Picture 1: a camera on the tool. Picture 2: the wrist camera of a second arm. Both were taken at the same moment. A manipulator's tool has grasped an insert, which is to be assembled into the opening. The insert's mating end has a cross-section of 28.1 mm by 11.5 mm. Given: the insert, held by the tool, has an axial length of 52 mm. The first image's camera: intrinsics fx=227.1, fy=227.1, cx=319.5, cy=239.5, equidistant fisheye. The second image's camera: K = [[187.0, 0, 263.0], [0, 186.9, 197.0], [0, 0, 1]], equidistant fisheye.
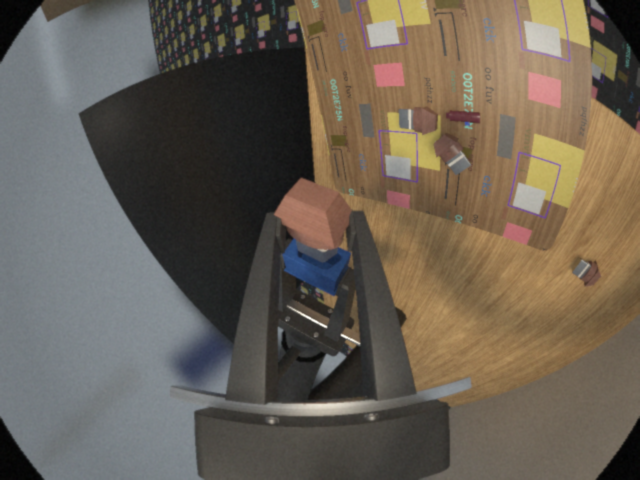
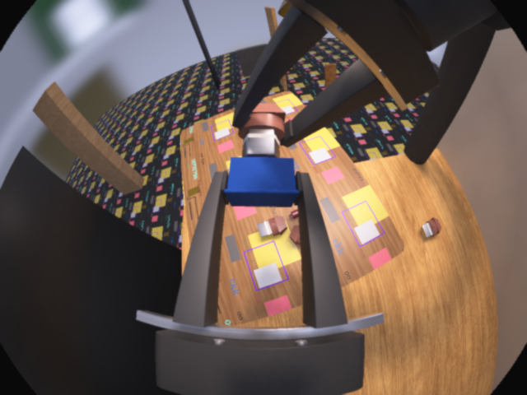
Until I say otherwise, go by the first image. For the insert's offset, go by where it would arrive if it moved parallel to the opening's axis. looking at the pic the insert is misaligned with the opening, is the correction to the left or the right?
to the right
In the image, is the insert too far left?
Yes
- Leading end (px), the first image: (314, 250)
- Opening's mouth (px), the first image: (316, 253)
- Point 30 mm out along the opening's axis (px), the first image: (316, 227)
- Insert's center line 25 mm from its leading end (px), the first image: (313, 227)
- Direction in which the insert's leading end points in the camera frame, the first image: [0.00, 0.54, 0.84]
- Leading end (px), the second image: (260, 158)
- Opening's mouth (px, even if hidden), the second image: (262, 166)
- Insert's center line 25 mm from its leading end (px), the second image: (261, 131)
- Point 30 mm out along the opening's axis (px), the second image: (262, 133)
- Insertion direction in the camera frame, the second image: [-0.01, 0.93, -0.36]
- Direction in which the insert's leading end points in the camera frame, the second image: [-0.01, 0.93, -0.36]
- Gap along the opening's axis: 5.7 mm
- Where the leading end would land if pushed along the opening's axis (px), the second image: (260, 165)
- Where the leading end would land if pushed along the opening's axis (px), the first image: (314, 254)
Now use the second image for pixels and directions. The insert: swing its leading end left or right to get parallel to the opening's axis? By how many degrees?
0°
